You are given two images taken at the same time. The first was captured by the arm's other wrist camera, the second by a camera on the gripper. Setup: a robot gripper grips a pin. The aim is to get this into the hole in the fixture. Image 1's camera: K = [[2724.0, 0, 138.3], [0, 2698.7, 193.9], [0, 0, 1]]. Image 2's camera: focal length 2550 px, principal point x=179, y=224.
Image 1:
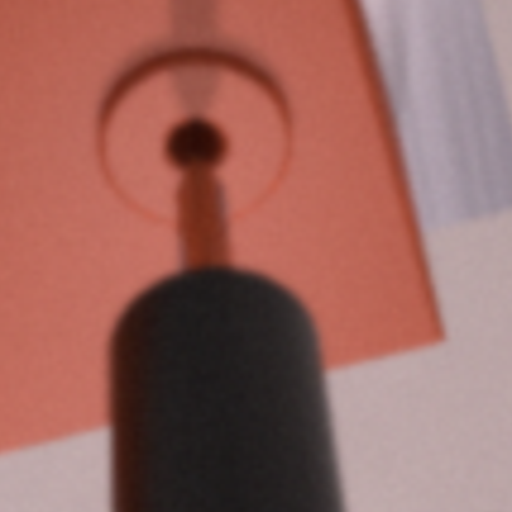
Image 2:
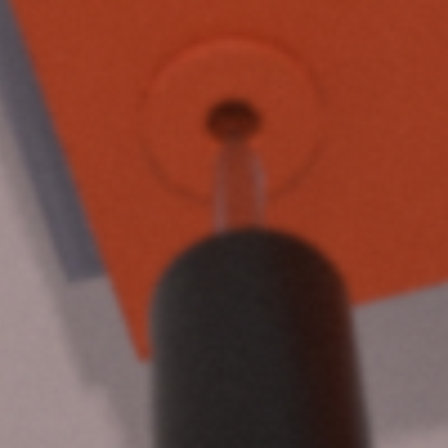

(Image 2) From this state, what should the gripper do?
It's lined up and straight, so guide it straight in.
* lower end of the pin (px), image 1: x=197, y=157
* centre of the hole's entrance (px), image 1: x=195, y=146
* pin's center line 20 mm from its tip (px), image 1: x=211, y=327
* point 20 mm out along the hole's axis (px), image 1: x=210, y=314
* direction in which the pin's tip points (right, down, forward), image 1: [-0.02, -0.50, 0.87]
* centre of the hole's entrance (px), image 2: x=233, y=126
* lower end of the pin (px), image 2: x=233, y=132
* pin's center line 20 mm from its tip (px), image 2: x=247, y=288
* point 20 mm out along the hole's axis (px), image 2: x=247, y=281
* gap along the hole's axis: 0.11 cm
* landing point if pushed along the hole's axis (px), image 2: x=232, y=124
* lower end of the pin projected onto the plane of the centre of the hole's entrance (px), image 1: x=196, y=148
